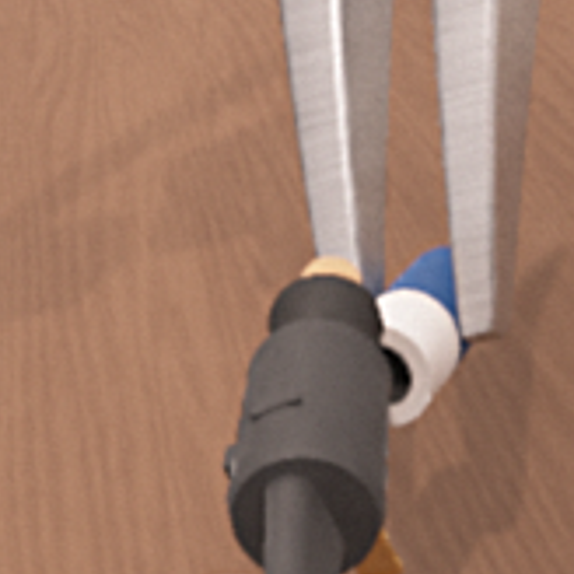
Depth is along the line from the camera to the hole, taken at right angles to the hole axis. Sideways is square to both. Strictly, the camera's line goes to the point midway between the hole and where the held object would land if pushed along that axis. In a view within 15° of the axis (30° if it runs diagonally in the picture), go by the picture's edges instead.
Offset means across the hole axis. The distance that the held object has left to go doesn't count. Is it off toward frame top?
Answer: Yes

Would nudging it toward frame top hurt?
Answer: Yes

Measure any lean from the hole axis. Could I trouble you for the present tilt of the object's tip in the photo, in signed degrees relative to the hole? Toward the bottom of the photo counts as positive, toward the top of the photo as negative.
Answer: -19°

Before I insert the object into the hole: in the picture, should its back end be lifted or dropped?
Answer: Lifted

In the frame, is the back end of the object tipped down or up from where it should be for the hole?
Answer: down

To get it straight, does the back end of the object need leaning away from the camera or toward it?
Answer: Away from the camera

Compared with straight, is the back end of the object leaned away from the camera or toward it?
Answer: Toward the camera

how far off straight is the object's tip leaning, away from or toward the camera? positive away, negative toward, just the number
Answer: +7°
